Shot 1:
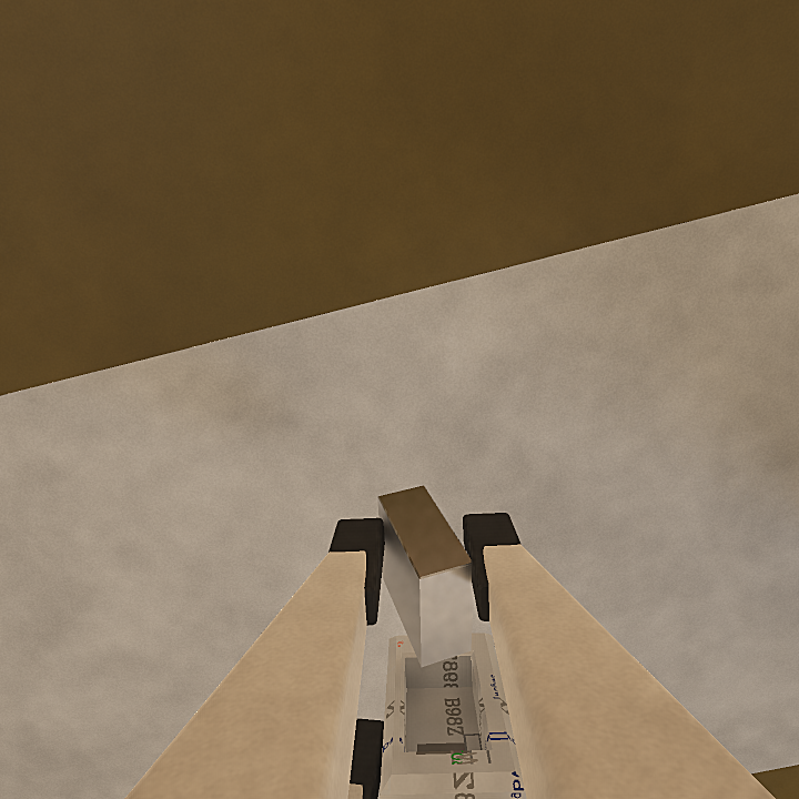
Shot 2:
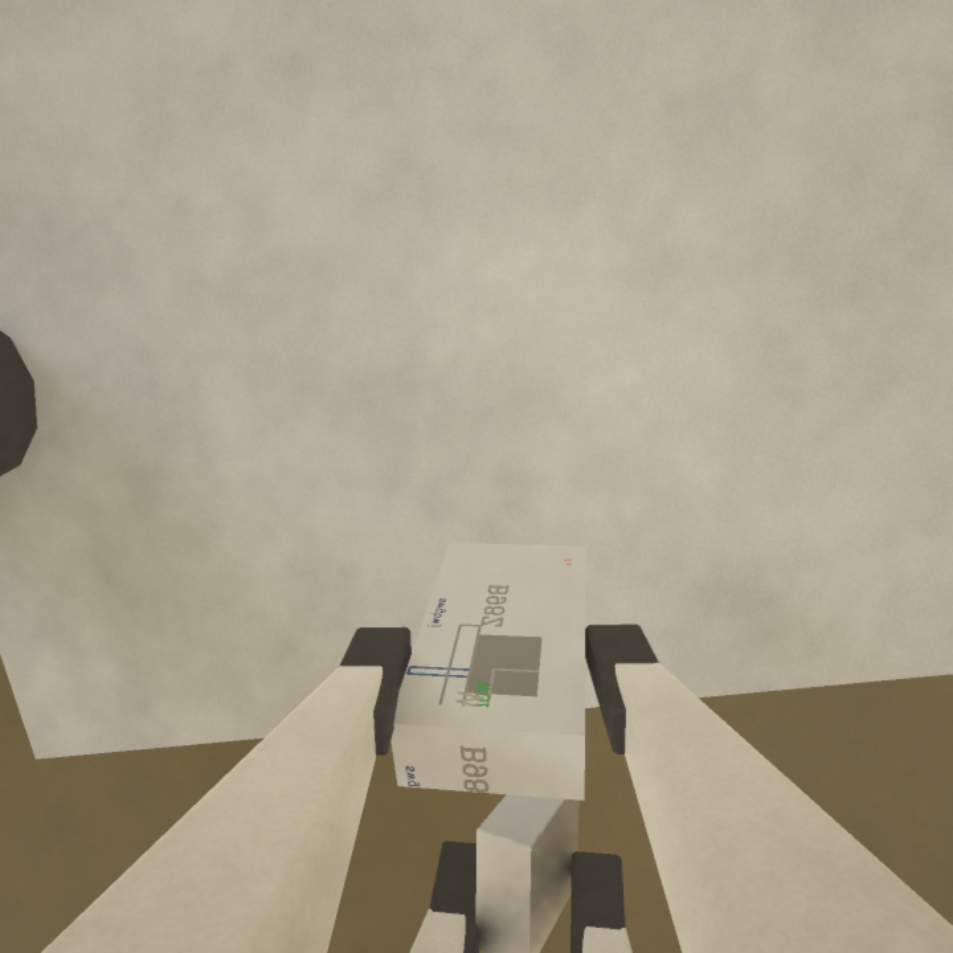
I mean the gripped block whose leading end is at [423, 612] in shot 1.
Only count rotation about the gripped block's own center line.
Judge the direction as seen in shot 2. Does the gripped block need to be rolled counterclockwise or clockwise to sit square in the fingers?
Counterclockwise
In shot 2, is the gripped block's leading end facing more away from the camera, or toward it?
Toward
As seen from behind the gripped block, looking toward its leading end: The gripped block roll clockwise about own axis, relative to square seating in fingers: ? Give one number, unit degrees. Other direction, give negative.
-19
